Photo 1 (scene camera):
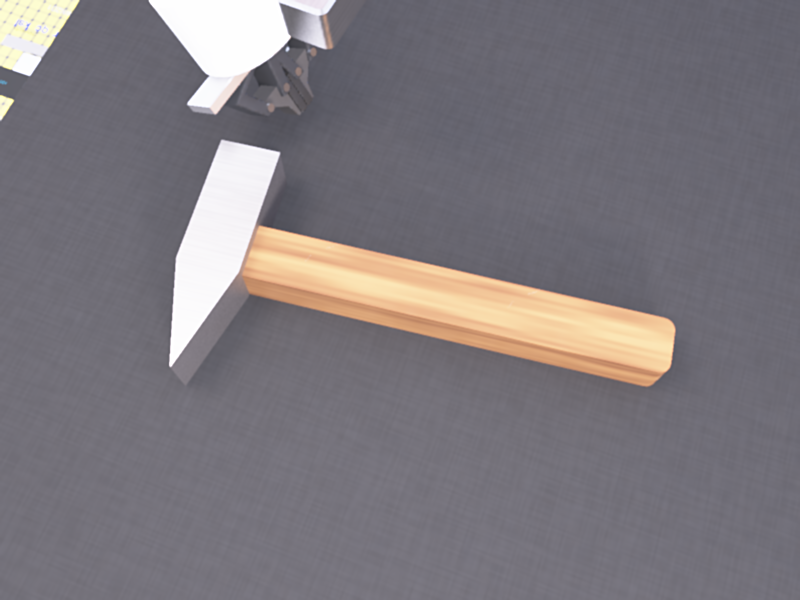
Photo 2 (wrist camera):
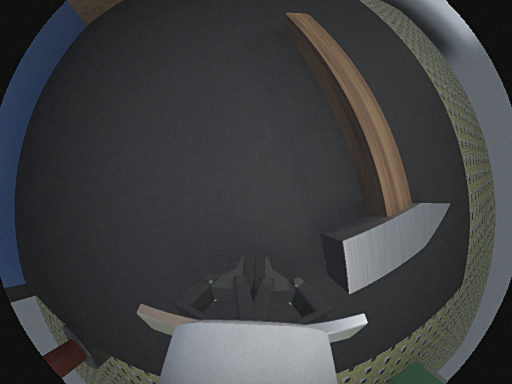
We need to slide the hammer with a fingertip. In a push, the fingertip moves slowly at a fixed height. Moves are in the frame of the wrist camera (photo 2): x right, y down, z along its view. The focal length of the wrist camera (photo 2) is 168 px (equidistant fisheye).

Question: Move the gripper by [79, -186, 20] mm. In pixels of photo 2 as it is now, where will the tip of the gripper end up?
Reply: [334, 48]

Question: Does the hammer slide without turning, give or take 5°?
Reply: No

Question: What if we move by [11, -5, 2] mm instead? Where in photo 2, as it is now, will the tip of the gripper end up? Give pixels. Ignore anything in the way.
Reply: [272, 255]

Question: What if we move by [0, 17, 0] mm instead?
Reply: [254, 288]
